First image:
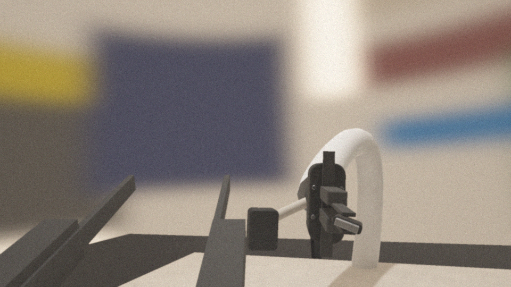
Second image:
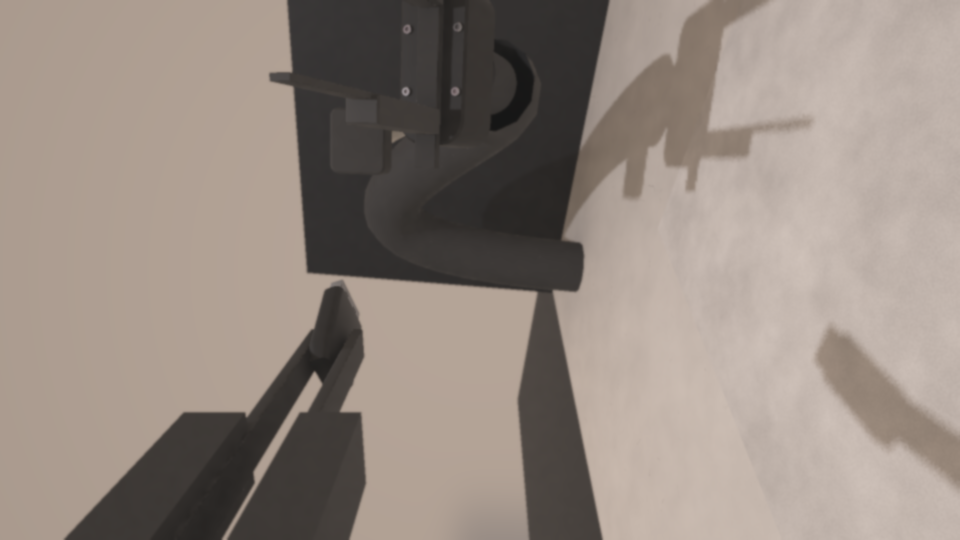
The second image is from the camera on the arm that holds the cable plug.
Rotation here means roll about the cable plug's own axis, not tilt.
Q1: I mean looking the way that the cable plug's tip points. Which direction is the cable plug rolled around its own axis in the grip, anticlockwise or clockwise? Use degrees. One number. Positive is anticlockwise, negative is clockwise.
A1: 16
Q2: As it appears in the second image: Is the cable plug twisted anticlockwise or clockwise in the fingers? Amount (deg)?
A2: 16° anticlockwise
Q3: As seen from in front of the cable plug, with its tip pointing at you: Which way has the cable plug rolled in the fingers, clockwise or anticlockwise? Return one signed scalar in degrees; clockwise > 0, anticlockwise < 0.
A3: 16
